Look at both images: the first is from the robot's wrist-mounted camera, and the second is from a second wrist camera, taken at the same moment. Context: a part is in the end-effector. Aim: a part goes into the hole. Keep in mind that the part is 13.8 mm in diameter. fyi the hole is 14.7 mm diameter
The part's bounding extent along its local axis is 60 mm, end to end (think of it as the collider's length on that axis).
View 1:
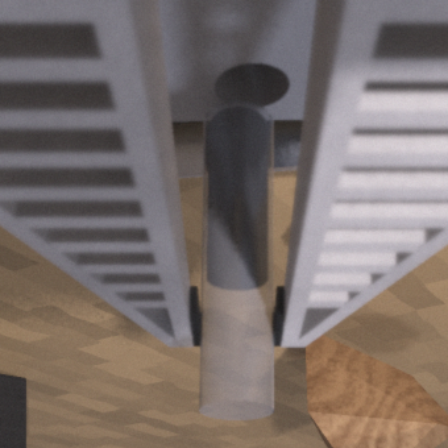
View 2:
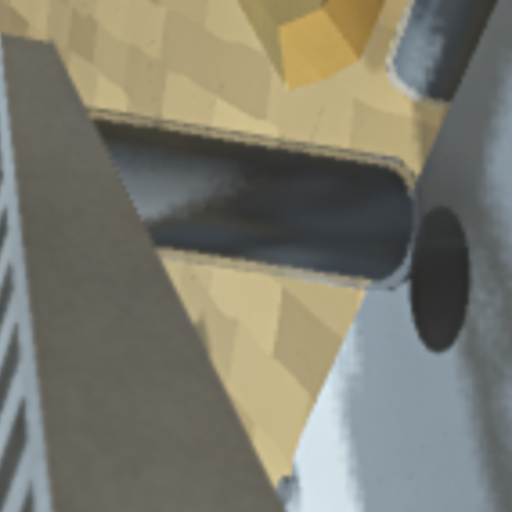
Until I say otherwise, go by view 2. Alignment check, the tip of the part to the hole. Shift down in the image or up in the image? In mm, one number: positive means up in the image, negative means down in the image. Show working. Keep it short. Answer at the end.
Tip at [396, 225], hole at [438, 278]
Gap along the axis ≈ 4.3 mm
Pushed straight in, it lands at [435, 230]
Its miss has a component of 47.6 px up in the image
Scale that way ≈ 9.98 px/mm
Offset = 47.6 / 9.98 = 4.8 mm
So: -4.8
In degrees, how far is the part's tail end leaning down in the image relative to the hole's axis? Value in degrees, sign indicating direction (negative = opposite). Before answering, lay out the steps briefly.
Tip at [396, 225]
20 mm back along its center line: [215, 196]
If it were straight, that would be at [212, 200]
The difference has a component of 4.2 px up in the image
At about 10.0 px/mm, that's 4.2 / 10.0 = 0.4 mm
Its tail end leans asin(0.4 / 20) = 1° that way, so its tip points down in the image
So: -1
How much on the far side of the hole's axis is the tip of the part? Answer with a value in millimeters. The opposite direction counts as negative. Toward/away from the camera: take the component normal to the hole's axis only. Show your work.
View 2: tip at [396, 225], hole at [438, 278]
View 1: tip at [238, 119], hole at [251, 86]
Let g be the gap along the axis, d the offset away from view 2's camera, and s the offset downward in view 2
s ≈ -4.8 mm
In view 2 it looks 4.4 mm out along the axis: 0.91 g + 0.41 d + 0.01 s = 4.4
In view 1 it looks -2.9 mm across the axis (right is positive): 0.64 d + 0.77 s = -2.9
Solving: g = 4.3 mm, d = 1.2 mm
So: +1.2
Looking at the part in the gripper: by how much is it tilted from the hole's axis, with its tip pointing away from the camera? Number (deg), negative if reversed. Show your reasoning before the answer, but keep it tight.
If it were straight, the part would be seen about 67° from end-on
It's seen about 65° from end-on
Its tail end leans 67 - 65 = 2° closer to the camera, so its tip points farther from the camera
So: +2
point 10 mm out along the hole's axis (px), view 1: [254, 133]
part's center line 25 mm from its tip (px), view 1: [237, 236]
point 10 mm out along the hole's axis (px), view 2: [345, 266]
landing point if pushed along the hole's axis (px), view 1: [237, 99]
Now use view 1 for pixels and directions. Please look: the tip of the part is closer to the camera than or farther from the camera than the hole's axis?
farther
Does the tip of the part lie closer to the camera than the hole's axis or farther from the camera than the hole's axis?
farther
